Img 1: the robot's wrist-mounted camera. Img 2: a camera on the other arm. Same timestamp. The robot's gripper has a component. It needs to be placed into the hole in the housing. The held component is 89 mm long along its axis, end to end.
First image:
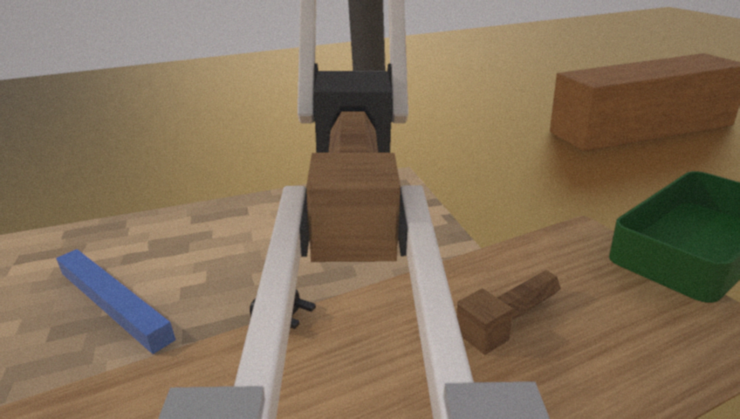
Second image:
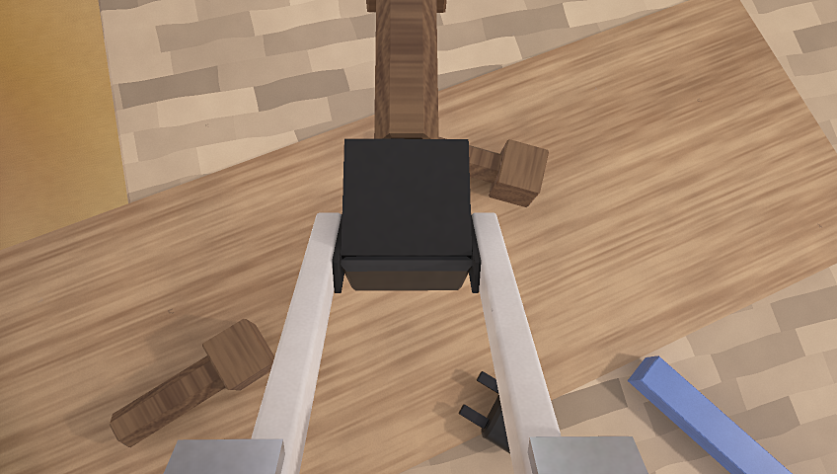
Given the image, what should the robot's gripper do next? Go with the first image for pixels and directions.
It's lined up and straight, so push it straight in.
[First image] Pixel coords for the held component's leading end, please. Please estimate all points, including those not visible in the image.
(353,129)
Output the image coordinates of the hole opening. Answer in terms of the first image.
(353,126)
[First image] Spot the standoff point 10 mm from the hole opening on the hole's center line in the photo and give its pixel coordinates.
(353,133)
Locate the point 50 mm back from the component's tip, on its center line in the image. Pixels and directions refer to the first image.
(353,174)
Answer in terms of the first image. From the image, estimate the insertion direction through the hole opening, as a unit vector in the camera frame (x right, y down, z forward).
[-0.03, -0.49, 0.87]
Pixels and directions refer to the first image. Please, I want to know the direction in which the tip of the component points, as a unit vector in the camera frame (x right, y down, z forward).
[-0.03, -0.49, 0.87]
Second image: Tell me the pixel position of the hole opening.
(406,161)
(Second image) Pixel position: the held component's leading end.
(406,148)
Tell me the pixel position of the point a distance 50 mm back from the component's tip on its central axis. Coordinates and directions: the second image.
(406,16)
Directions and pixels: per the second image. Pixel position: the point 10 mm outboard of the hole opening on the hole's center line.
(406,132)
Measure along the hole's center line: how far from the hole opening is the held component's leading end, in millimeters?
4 mm
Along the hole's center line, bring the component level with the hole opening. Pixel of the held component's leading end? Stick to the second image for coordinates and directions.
(406,161)
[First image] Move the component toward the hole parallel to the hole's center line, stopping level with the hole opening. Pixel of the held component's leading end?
(353,126)
